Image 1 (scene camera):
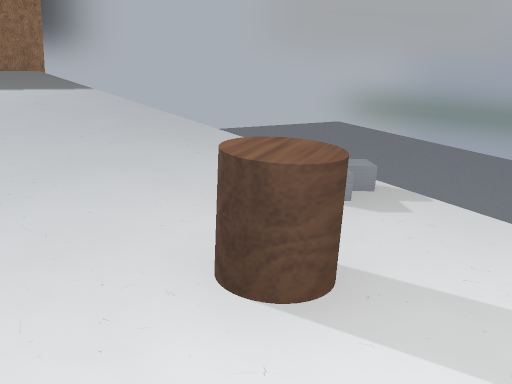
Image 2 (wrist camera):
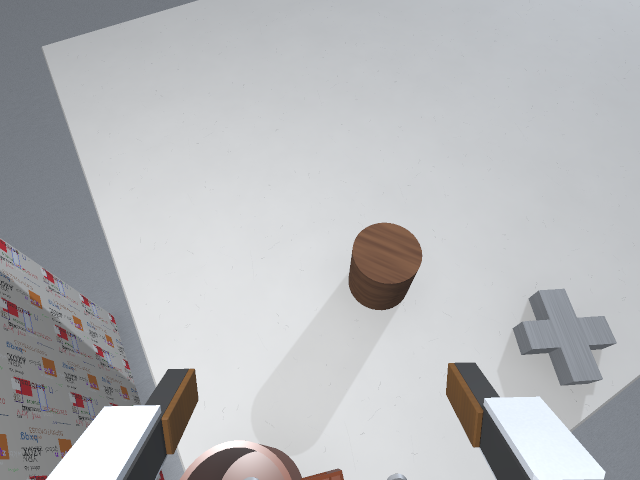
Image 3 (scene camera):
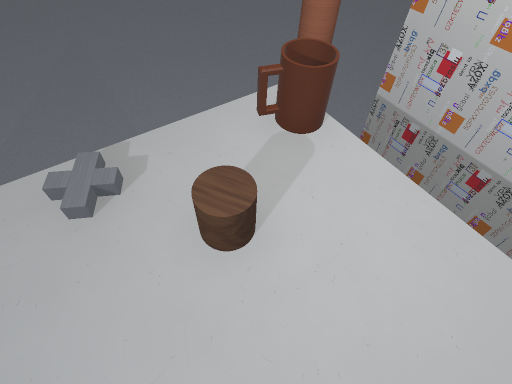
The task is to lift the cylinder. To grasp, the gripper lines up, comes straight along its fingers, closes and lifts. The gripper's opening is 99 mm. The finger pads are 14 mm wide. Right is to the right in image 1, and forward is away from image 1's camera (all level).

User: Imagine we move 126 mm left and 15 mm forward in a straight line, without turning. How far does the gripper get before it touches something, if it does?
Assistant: All the way
